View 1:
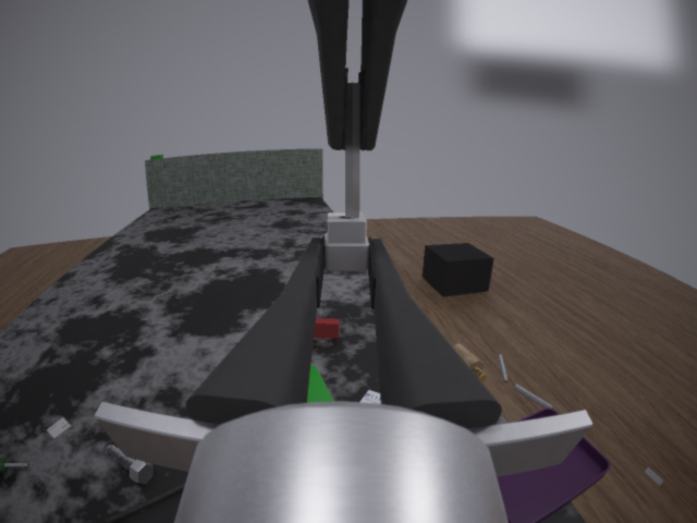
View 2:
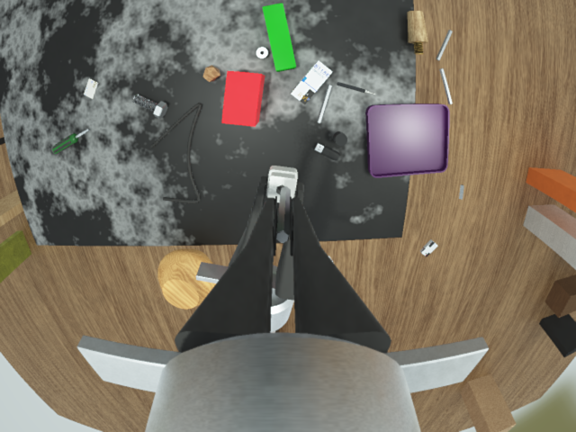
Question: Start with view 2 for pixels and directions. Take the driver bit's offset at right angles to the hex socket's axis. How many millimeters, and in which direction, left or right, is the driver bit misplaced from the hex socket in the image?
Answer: 2.8 mm, right
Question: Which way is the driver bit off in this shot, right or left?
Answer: It's off to the right.
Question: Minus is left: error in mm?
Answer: 2.8 mm
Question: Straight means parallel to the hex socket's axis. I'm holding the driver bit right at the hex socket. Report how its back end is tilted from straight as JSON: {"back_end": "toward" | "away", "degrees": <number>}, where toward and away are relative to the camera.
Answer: {"back_end": "away", "degrees": 1.9}
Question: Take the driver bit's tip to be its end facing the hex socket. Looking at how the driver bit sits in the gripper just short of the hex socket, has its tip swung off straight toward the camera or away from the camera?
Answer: Its tip has swung 1.9° toward the camera.
